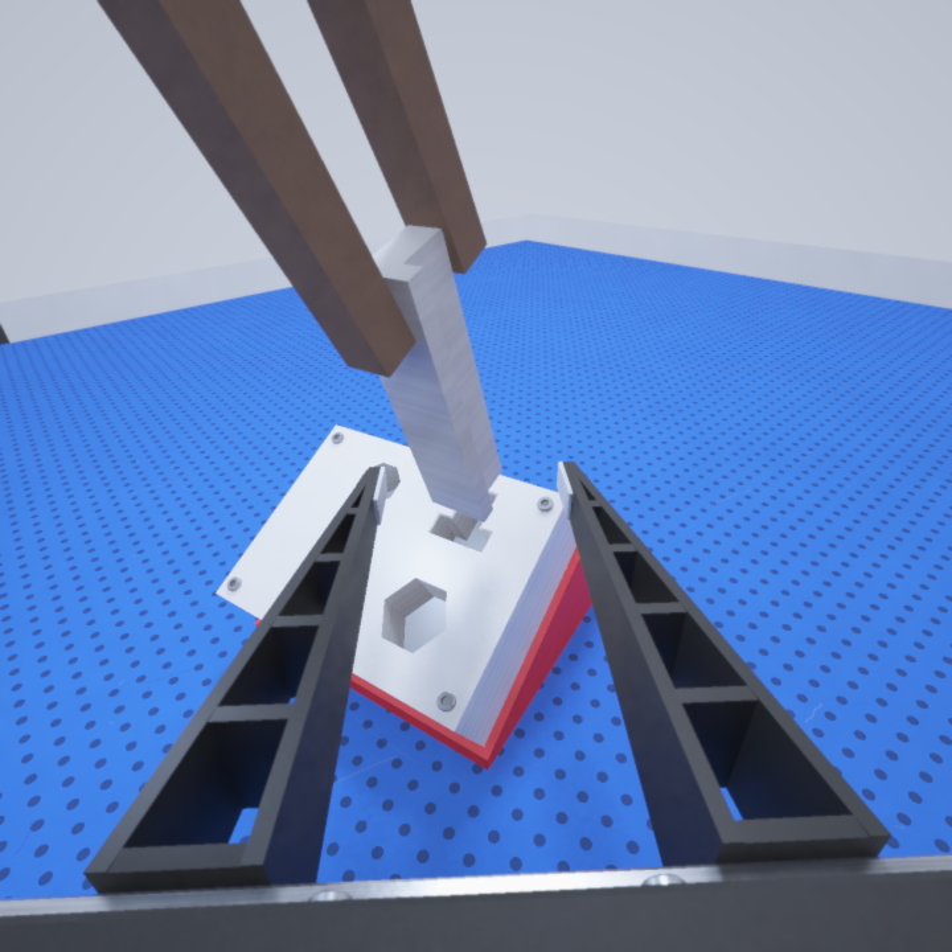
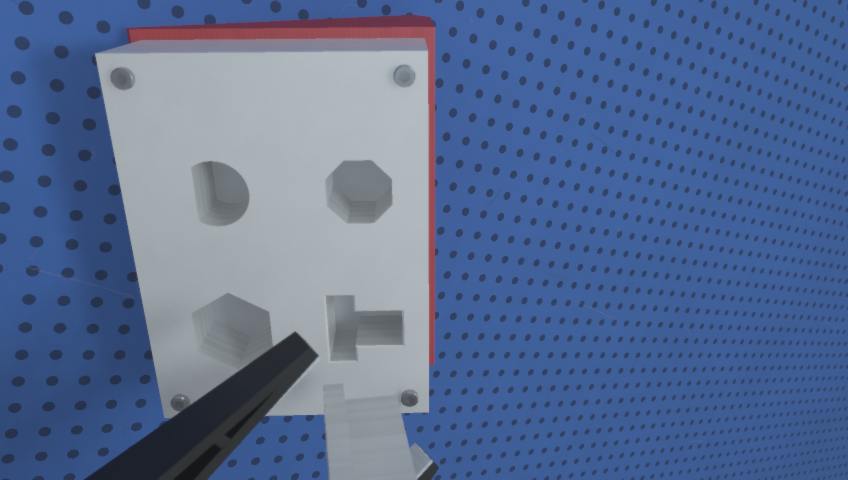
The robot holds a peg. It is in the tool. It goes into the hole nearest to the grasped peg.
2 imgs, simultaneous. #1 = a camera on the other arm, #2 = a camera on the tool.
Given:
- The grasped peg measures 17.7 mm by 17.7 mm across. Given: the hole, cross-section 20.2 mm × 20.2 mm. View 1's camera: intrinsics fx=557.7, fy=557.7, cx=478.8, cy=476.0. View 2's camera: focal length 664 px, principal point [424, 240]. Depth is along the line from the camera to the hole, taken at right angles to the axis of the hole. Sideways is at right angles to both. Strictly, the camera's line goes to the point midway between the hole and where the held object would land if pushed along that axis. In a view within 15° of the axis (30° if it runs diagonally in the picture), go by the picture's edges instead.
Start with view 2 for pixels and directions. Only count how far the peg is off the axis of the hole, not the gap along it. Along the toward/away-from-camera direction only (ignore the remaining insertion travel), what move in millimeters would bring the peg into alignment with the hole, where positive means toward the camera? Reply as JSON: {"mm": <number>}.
{"mm": 9.9}
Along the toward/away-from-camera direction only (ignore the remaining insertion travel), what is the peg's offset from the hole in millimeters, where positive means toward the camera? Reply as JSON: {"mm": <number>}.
{"mm": -9.9}
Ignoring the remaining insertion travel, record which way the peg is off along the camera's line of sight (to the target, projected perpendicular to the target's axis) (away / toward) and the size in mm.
Away, 9.9 mm
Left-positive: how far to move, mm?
1.1 mm
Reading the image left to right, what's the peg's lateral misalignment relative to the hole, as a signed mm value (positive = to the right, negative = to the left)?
+1.1 mm
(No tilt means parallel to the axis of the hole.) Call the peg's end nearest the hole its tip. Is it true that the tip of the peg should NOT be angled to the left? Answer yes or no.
yes
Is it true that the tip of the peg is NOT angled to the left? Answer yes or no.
no
